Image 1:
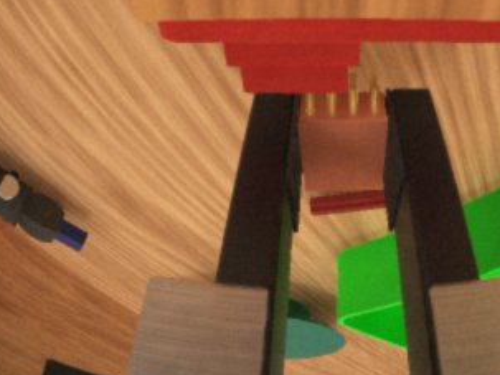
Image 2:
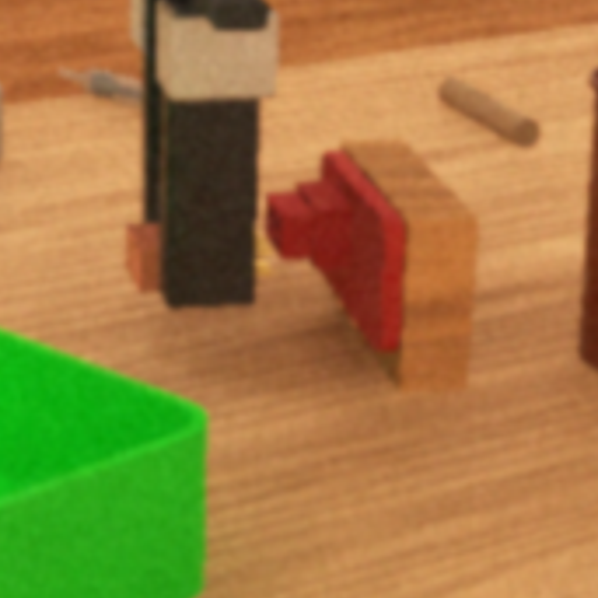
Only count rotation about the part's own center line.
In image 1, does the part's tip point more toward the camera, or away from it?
Toward
